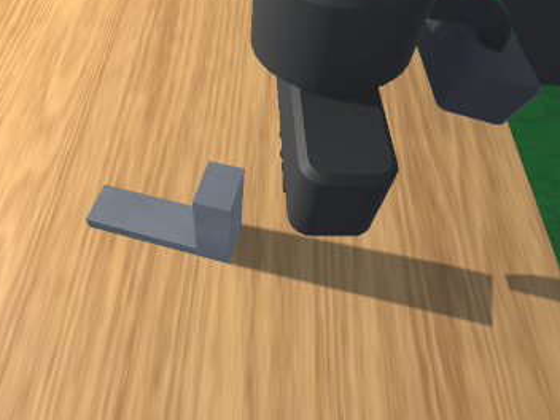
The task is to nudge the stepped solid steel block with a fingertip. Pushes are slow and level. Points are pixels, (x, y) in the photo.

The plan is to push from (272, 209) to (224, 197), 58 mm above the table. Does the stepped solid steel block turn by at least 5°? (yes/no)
no

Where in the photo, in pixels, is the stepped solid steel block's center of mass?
(192, 216)

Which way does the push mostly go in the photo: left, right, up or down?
left
